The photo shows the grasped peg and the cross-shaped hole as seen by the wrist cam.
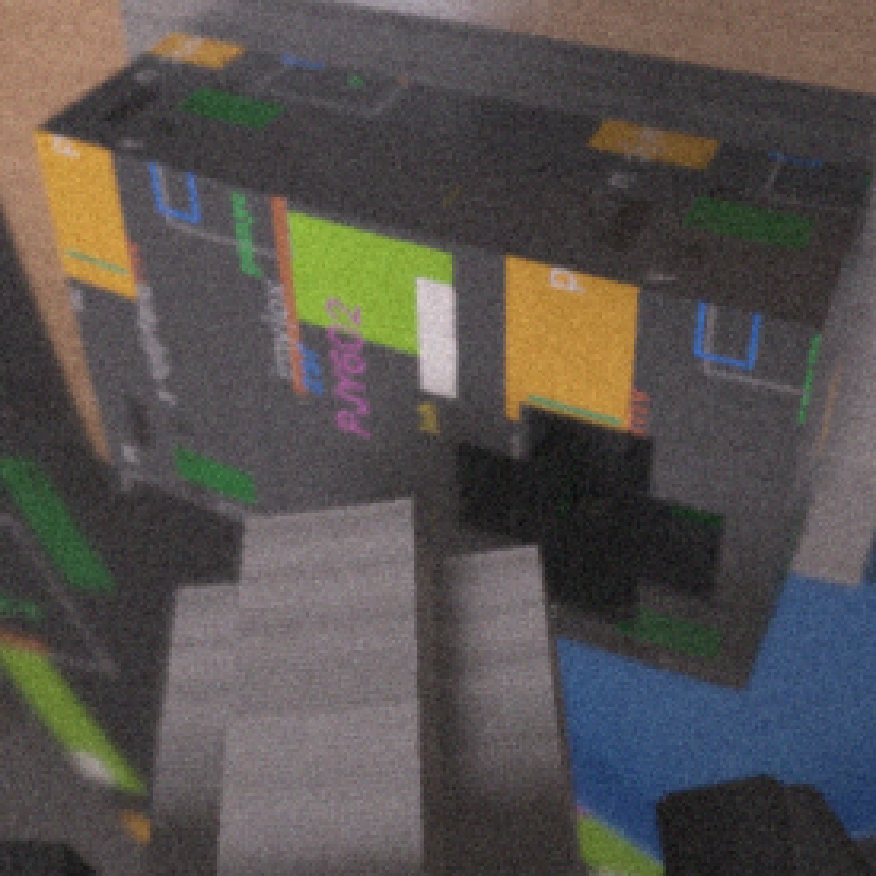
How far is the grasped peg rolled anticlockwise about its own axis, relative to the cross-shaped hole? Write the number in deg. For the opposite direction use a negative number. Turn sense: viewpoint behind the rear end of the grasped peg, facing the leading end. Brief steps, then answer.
Across its leading end, its midline runs from [201, 630] to [547, 589]
Matched to the cross-shaped hole, that would run from [196, 617] to [548, 602]
So it's rolled about 8° anticlockwise
=> 8
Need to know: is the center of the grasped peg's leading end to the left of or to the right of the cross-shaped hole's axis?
left
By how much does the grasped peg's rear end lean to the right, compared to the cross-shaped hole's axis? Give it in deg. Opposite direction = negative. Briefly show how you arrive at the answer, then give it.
Leading end at [370, 613]
20 mm back along its center line: [370, 847]
If it were straight, that would be at [228, 807]
The difference has a component of 139.6 px to the right
At about 14.69 px/mm, that's 139.6 / 14.69 = 9.5 mm
Its rear end leans asin(9.5 / 20) = 28° that way, so its leading end points to the left
=> 28
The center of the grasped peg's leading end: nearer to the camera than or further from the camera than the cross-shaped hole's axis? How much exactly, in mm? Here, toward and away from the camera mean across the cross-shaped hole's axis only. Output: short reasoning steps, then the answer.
Leading end at [370, 613], cross-shaped hole at [581, 525]
Gap along the axis ≈ 29.7 mm
Pushed straight in, it lands at [526, 385]
Its miss has a component of 94.5 px nearer to the camera
Scale that way ≈ 6.92 px/mm
Offset = 94.5 / 6.92 = 13.7 mm
=> nearer, 13.7 mm
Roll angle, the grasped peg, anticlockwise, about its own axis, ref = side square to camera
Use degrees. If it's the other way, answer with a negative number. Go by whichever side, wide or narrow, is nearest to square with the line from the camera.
13
